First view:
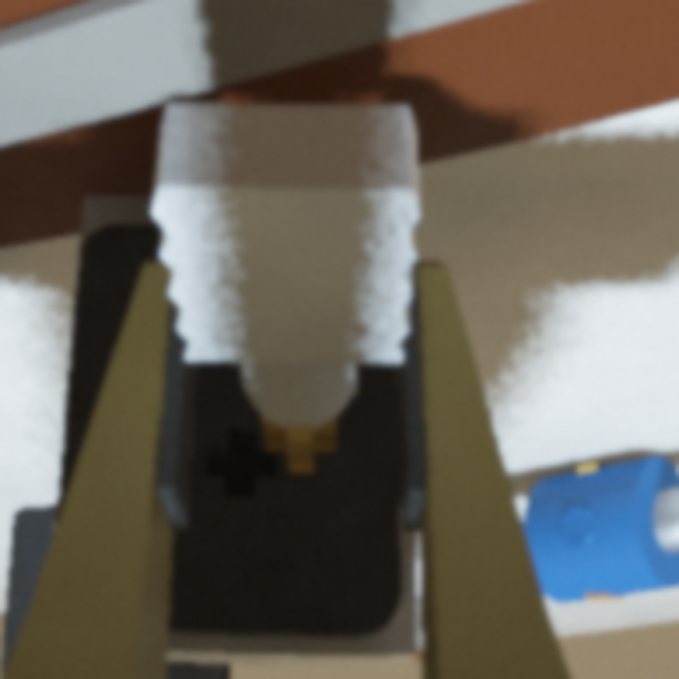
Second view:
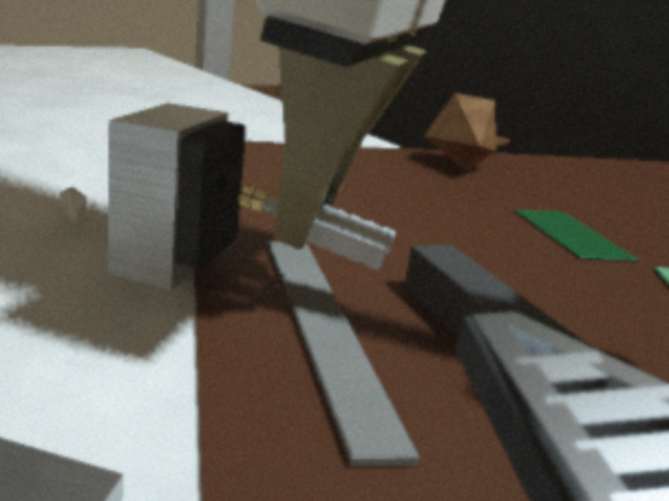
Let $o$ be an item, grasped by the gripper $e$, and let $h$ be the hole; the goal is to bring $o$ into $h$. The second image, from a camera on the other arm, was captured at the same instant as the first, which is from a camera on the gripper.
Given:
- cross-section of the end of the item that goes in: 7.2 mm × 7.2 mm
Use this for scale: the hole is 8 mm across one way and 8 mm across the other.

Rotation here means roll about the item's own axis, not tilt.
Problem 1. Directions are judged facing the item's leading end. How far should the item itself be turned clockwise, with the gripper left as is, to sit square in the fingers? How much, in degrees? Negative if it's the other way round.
0
